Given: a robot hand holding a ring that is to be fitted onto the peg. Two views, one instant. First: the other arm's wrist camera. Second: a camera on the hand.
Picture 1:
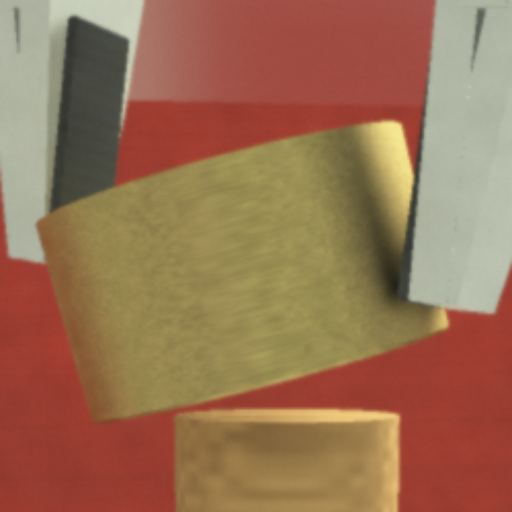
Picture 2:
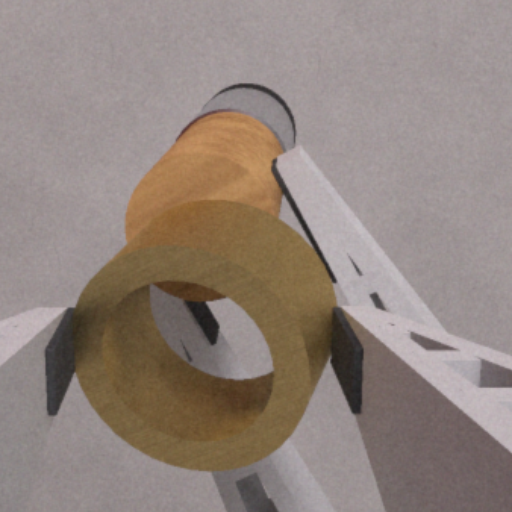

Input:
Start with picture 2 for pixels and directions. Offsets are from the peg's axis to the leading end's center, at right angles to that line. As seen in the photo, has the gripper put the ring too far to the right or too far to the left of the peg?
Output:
It has put it too far to the right.

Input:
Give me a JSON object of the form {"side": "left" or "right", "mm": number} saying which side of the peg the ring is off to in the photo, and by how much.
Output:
{"side": "right", "mm": 7.7}

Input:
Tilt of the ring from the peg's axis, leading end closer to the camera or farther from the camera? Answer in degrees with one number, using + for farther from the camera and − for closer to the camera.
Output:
-12.1

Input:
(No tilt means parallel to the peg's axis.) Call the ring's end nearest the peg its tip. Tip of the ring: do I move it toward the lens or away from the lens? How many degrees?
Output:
Away from the lens, 12.1°

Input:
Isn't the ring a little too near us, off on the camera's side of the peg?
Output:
No

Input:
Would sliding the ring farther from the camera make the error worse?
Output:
Yes

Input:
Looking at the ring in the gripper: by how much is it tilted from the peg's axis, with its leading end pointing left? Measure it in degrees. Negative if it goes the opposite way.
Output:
-8.7

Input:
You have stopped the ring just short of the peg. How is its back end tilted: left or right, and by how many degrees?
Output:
Left, 8.7°
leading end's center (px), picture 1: (270, 375)
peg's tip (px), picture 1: (286, 415)
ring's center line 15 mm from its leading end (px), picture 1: (227, 211)
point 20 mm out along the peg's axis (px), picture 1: (286, 208)
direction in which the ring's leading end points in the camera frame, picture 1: [0.26, 0.95, 0.20]
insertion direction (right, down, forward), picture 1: [0.00, 0.98, 0.18]
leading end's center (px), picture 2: (226, 307)
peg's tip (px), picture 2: (199, 229)
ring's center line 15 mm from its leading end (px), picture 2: (193, 353)
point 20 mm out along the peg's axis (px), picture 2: (183, 263)
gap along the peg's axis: 4.3 mm
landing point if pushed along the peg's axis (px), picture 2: (228, 298)
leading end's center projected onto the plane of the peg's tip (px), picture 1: (270, 422)

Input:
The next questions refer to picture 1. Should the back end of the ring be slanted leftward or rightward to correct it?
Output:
It should be slanted rightward.

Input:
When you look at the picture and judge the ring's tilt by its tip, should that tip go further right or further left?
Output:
The tip should go further left.

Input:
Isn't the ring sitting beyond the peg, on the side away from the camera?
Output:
No

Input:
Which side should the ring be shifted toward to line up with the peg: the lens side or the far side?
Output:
the far side

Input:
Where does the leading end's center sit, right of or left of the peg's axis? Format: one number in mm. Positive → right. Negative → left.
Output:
-1.6

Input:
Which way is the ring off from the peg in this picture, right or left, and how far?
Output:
Left, 1.6 mm
